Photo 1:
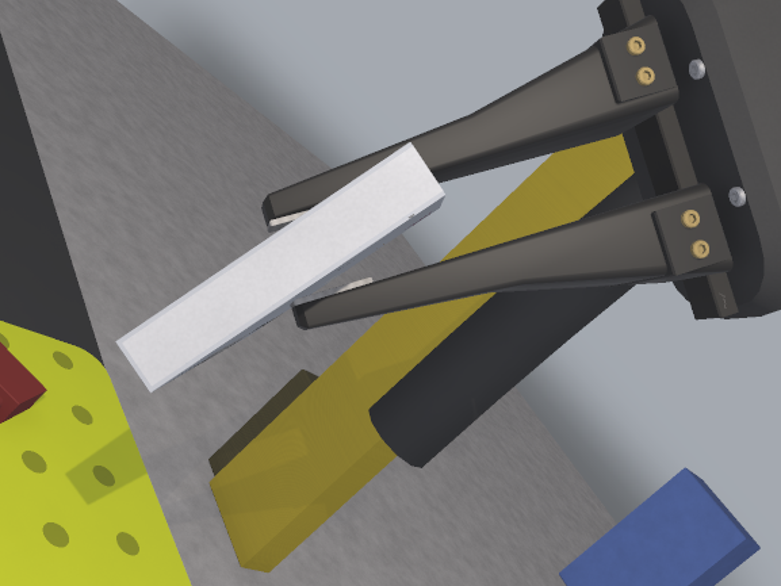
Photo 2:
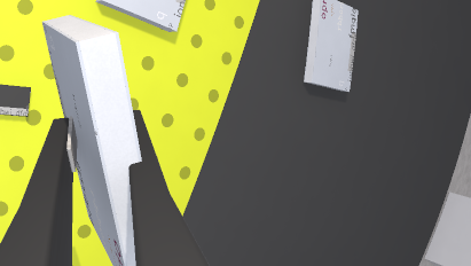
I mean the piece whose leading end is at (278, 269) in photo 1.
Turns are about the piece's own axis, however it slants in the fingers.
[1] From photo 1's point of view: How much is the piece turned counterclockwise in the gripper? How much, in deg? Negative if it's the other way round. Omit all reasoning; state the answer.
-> 17
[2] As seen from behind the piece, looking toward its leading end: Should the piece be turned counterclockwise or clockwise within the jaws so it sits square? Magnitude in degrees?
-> Counterclockwise, 17 degrees
